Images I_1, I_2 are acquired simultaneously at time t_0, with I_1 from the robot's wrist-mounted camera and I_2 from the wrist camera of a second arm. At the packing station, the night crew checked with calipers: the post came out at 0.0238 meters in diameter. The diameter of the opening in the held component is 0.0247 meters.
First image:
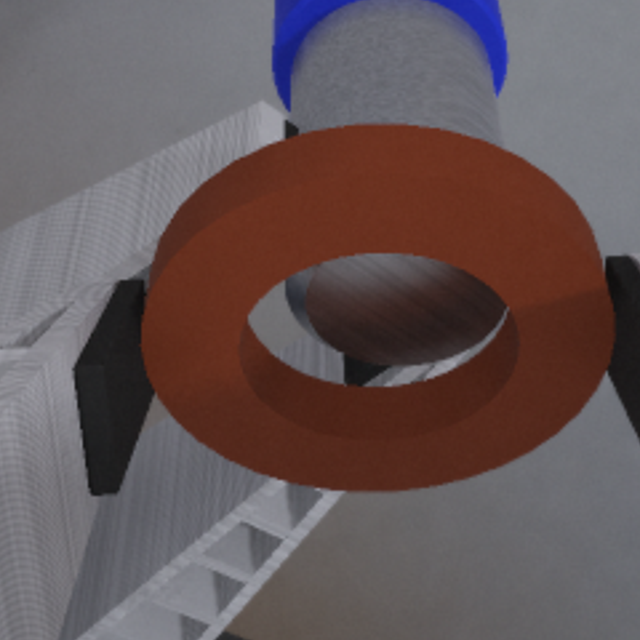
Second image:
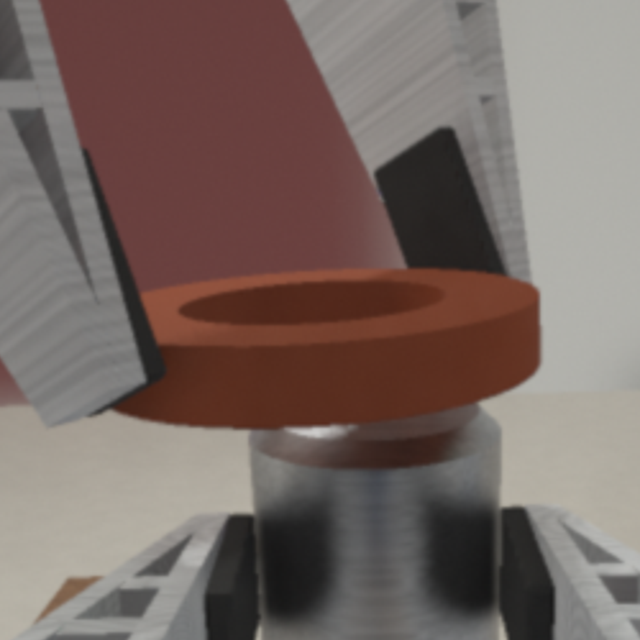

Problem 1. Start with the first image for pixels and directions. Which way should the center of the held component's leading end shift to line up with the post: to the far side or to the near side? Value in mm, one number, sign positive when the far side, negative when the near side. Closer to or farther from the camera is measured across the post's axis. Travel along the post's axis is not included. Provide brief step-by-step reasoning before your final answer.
The first image: leading end at [377, 300], post at [407, 301]
The second image: leading end at [317, 370], post at [374, 409]
Let g be the gap along the axis, d the offset away from the first image's camera, and s the offset to the right in the first image
s ≈ -2.8 mm
In the first image it looks -0.3 mm out along the axis: 0.74 g + 0.67 d + 0.01 s = -0.3
In the second image it looks 3.8 mm out along the axis: 0.96 g - 0.18 d + 0.19 s = 3.8
Solving: g = 3.7 mm, d = -4.5 mm
Final answer: +4.5
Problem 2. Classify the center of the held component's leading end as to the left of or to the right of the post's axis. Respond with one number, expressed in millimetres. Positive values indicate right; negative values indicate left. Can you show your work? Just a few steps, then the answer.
Leading end at [377, 300], post at [407, 301]
Gap along the axis ≈ 3.7 mm
Pushed straight on, it lands at [376, 271]
Its miss has a component of 29.0 px left
Scale that way ≈ 10.44 px/mm
Offset = 29.0 / 10.44 = 2.8 mm
Final answer: -2.8
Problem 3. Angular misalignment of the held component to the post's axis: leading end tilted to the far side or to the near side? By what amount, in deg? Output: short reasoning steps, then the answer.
If it were straight, the held component would be seen about 48° from end-on
It's seen about 46° from end-on
Its back end leans 48 - 46 = 2° to the near side, so its leading end points to the far side
Final answer: Far side, 2°
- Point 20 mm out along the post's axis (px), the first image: [420, 476]
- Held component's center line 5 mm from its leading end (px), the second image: [314, 317]
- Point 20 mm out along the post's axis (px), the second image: [368, 191]
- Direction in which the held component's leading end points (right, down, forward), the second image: [0.05, 0.95, 0.30]
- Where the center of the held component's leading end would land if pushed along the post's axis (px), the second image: [319, 408]
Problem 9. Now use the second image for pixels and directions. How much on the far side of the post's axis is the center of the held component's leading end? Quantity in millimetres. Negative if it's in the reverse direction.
+1.2
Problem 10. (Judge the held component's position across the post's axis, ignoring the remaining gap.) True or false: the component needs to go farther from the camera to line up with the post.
False
